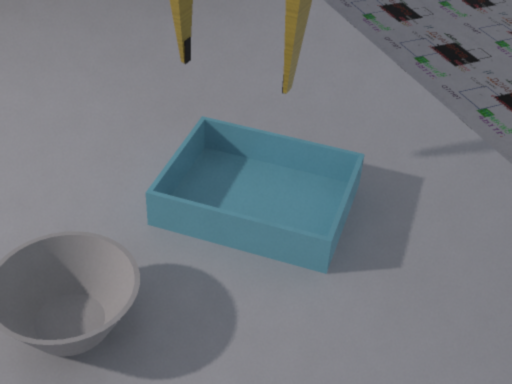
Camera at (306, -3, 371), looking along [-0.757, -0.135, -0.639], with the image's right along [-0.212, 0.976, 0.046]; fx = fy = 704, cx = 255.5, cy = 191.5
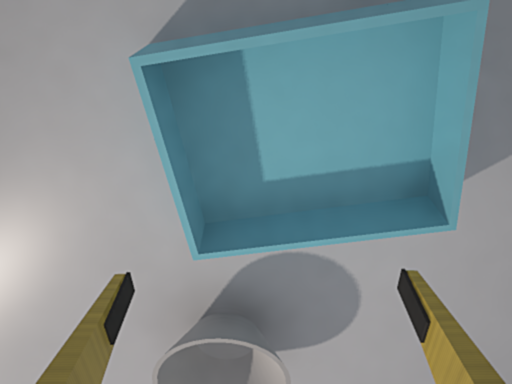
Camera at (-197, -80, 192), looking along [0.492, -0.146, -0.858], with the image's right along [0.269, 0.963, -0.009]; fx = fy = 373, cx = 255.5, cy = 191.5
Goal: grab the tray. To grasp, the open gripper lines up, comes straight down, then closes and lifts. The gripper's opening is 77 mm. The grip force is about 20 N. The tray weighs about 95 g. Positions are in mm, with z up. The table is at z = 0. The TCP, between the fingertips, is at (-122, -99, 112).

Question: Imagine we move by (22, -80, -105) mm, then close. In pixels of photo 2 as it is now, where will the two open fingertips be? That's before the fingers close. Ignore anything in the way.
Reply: (76, 206) and (206, 204)

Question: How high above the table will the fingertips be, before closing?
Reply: 7 mm

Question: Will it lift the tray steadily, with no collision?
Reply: Yes.

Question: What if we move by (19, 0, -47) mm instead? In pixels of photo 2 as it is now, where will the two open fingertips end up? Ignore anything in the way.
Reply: (184, 232) and (366, 229)
